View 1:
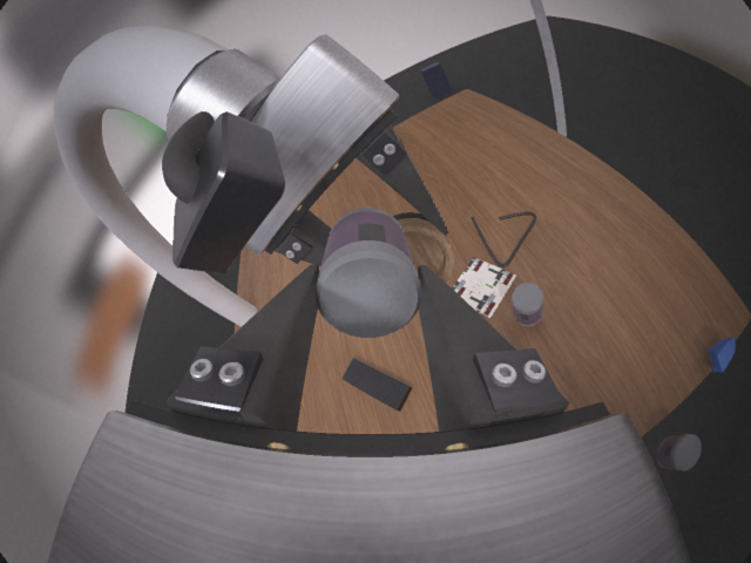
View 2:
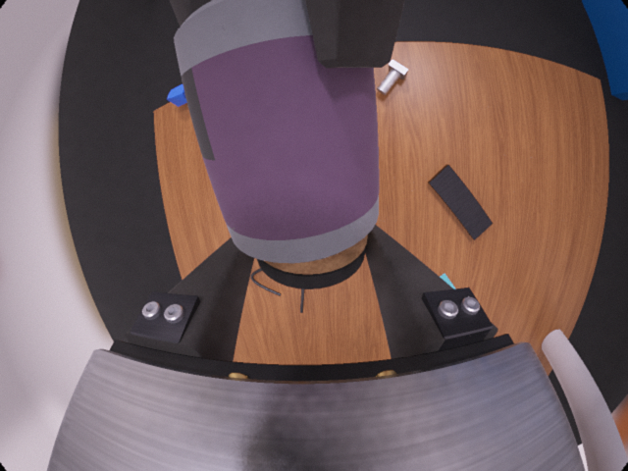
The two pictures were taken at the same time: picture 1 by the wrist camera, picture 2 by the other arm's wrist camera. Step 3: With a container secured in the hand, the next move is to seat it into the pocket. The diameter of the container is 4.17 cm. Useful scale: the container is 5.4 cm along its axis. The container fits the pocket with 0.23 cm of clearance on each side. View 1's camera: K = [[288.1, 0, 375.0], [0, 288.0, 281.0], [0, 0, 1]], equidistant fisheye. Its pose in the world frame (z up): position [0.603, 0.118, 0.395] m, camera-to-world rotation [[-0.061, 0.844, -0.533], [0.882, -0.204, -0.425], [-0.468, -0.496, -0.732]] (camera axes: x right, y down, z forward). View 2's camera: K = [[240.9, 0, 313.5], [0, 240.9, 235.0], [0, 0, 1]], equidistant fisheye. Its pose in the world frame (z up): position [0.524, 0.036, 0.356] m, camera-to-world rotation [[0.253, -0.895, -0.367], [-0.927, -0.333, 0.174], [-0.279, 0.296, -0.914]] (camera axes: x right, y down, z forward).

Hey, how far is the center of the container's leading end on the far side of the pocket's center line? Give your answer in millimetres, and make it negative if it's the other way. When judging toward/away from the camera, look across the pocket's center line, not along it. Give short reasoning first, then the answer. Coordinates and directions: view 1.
View 1: leading end at (367, 243), pocket at (411, 265)
View 2: leading end at (303, 217), pocket at (309, 209)
Let g be the gap along the axis, d the offset away from view 1's camera, and s the offset to the right in view 1
s ≈ -26.6 mm
In view 1 it looks -14.4 mm out along the axis: 0.54 g + 0.84 d + 0.11 s = -14.4
In view 2 it looks -2.0 mm out along the axis: 0.85 g + 0.36 d + 0.38 s = -2.0
Solving: g = 21.1 mm, d = -27.2 mm
=> -27.2

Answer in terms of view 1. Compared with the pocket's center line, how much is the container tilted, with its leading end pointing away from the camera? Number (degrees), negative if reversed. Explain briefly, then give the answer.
If it were straight, the container would be seen about 28° from end-on
It's seen about 24° from end-on
Its back end leans 28 - 24 = 4° closer to the camera, so its leading end points farther from the camera
=> 4

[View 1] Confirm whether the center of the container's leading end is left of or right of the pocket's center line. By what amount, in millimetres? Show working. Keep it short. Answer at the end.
Leading end at (367, 243), pocket at (411, 265)
Gap along the axis ≈ 21.1 mm
Pushed straight in, it lands at (369, 226)
Its miss has a component of 42.3 px left
Scale that way ≈ 1.59 px/mm
Offset = 42.3 / 1.59 = 26.6 mm
=> Left, 26.6 mm
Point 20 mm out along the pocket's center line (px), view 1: (412, 283)
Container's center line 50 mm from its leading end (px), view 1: (368, 295)
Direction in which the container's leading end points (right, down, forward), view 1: [-0.04, -0.53, 0.85]
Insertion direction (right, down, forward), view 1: [0.06, -0.58, 0.81]
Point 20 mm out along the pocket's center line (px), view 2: (307, 169)
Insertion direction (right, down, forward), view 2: [0.02, 0.79, 0.61]
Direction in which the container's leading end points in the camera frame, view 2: [0.13, 0.80, 0.59]
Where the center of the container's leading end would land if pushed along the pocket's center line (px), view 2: (306, 269)
